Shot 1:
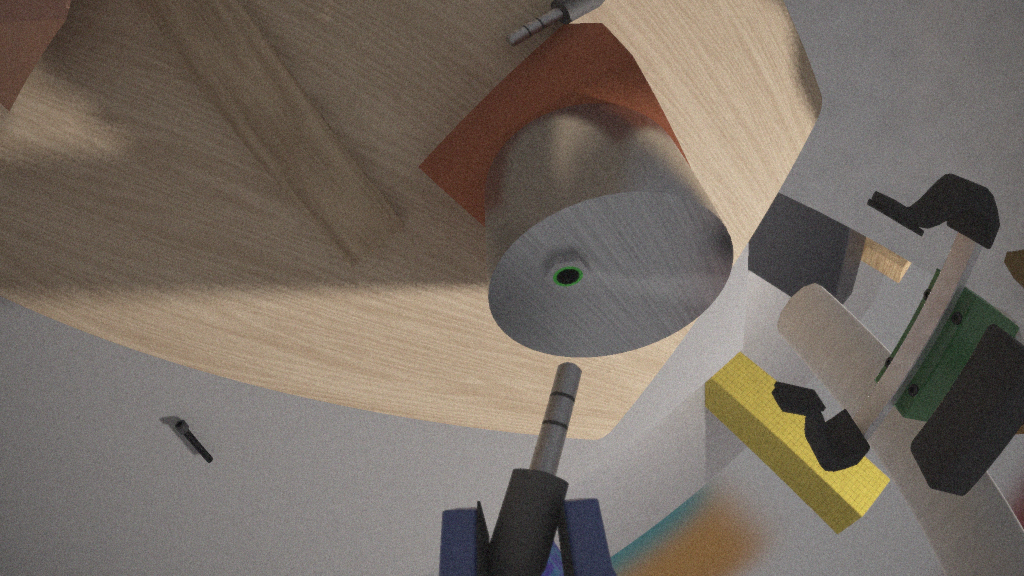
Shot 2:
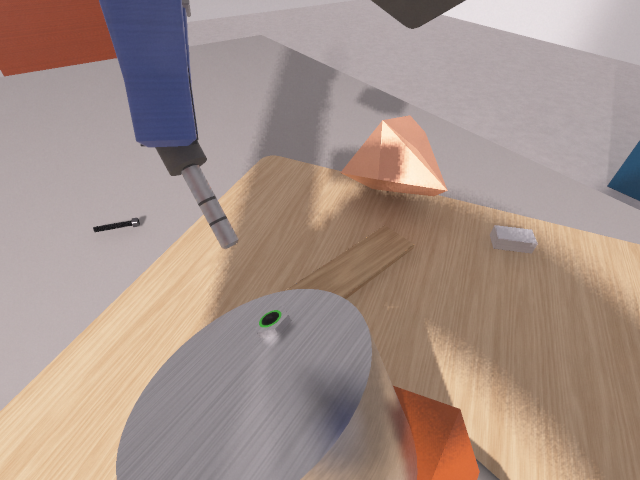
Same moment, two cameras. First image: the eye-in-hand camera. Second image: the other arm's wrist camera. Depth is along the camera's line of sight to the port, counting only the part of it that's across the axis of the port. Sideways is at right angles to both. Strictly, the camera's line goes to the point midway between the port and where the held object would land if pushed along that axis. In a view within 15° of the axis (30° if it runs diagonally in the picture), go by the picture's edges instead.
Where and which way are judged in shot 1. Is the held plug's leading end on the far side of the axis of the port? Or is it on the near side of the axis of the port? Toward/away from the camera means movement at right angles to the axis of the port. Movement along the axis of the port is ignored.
near side
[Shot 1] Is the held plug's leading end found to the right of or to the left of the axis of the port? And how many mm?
3.8 mm left
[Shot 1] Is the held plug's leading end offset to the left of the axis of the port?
yes
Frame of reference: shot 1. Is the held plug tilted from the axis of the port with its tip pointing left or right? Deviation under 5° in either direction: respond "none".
right
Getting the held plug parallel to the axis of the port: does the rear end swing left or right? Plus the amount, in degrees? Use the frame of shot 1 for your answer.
20° right
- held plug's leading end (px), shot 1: (570, 366)
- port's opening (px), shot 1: (568, 276)
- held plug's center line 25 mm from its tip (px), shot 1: (546, 458)
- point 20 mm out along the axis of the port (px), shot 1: (578, 332)
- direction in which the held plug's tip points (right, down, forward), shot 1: [0.28, -0.76, 0.58]
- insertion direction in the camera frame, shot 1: [-0.08, -0.78, 0.63]
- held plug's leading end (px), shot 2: (231, 246)
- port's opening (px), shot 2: (270, 318)
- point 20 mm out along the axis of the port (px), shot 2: (245, 275)
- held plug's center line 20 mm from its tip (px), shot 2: (203, 193)
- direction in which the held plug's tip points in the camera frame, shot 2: [0.46, 0.89, 0.09]
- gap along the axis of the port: 30.5 mm
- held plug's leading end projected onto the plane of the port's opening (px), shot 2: (269, 312)
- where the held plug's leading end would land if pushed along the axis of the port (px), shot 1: (555, 276)
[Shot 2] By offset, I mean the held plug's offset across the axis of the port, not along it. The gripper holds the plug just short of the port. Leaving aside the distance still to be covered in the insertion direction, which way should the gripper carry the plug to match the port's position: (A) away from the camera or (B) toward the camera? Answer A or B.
B
